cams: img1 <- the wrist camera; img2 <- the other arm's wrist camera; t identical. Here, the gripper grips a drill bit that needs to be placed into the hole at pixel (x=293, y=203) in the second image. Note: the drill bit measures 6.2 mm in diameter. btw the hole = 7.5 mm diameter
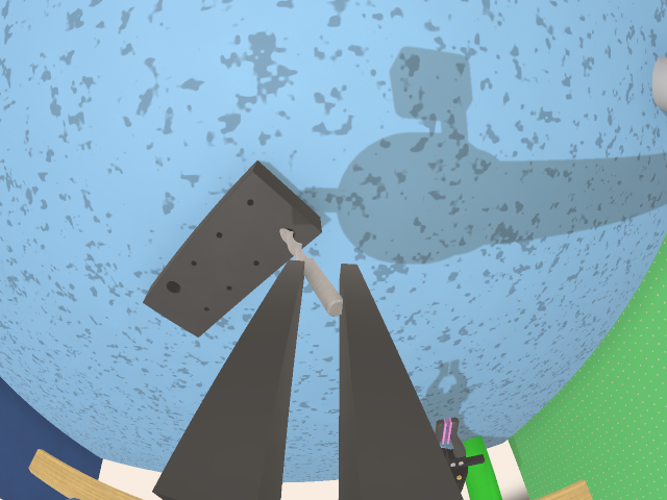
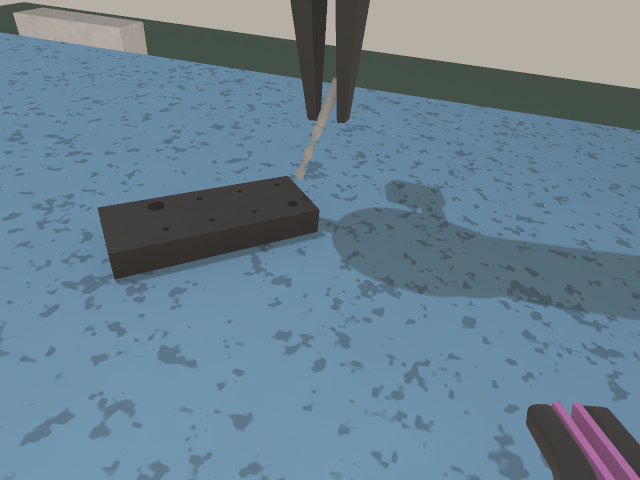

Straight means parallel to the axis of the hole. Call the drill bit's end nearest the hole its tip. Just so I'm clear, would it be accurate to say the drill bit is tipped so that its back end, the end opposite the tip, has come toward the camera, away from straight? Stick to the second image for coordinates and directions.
No

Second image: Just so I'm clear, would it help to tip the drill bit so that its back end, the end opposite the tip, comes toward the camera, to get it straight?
Yes

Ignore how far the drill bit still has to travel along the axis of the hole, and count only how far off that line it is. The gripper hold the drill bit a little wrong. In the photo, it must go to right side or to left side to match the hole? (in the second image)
Left side

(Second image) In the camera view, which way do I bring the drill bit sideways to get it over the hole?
To the left

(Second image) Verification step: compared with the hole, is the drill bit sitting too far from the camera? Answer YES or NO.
YES

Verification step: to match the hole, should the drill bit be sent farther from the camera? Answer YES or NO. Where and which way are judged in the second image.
NO

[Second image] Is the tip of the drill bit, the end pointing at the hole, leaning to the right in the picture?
No
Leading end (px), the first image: (285, 231)
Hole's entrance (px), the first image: (288, 234)
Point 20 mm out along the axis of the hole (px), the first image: (287, 255)
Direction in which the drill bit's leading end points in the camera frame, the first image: [-0.36, -0.39, 0.85]
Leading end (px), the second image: (298, 177)
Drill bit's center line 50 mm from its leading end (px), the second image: (327, 106)
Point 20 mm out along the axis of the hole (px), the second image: (294, 176)
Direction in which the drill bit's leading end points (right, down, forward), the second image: [-0.38, 0.80, 0.46]
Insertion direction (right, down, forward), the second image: [-0.08, 0.81, 0.58]
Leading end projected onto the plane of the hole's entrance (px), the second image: (297, 196)
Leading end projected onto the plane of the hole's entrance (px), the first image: (286, 217)
